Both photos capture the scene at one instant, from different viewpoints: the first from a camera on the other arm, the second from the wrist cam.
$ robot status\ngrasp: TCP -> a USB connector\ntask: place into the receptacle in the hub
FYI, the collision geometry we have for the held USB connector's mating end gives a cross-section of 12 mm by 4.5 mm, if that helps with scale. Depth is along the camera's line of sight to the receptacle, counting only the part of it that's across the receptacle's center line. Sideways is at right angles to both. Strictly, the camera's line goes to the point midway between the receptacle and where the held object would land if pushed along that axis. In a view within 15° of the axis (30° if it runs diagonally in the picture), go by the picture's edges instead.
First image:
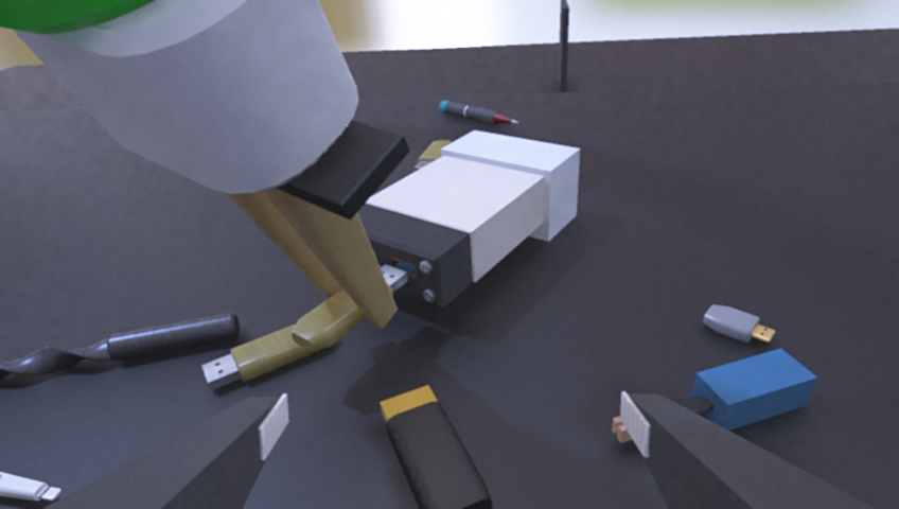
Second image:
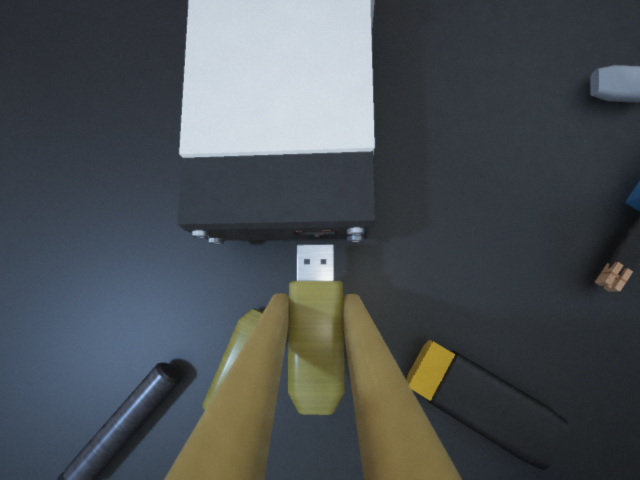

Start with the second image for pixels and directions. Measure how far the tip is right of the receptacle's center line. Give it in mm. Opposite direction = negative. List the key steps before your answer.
Tip at [315, 245], receptacle at [315, 232]
Gap along the axis ≈ 4.2 mm
Pushed straight in, it lands at [315, 232]
Its miss has a component of 0.2 px right
Scale that way ≈ 2.99 px/mm
Offset = 0.2 / 2.99 = 0.1 mm
Final answer: +0.1
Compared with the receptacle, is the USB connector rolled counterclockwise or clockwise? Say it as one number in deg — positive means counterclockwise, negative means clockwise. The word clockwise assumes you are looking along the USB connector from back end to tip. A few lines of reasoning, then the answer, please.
Across its tip, its midline runs from [297, 245] to [333, 245]
Matched to the receptacle, that would run from [297, 245] to [333, 245]
So it's rolled about 0°
Final answer: 0
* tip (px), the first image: [396, 272]
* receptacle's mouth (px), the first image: [403, 267]
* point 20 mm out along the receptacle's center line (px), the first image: [371, 291]
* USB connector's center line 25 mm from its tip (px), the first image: [355, 303]
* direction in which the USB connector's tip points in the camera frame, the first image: [0.58, -0.46, 0.68]
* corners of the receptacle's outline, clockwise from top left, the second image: [295, 231], [334, 231], [334, 233], [297, 234]
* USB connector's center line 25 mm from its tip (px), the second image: [316, 322]
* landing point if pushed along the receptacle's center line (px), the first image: [403, 267]
